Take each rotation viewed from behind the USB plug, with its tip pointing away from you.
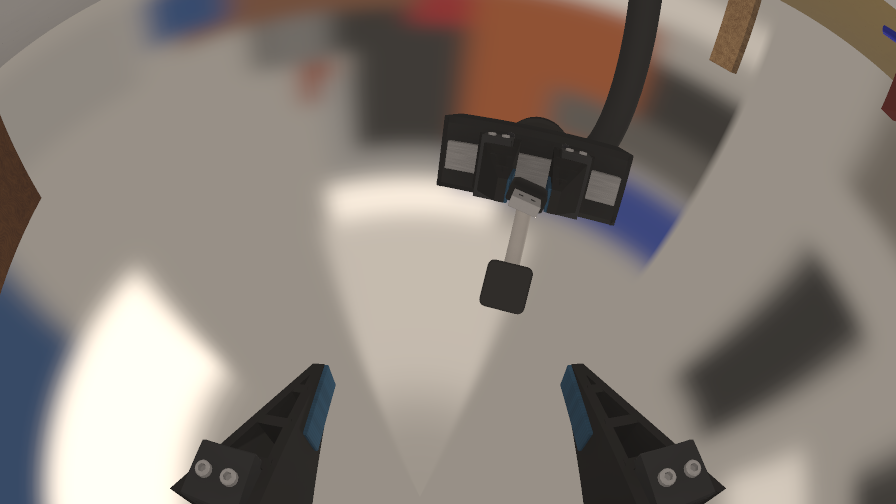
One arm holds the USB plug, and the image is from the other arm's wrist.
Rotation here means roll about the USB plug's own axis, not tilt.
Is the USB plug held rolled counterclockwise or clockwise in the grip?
Counterclockwise
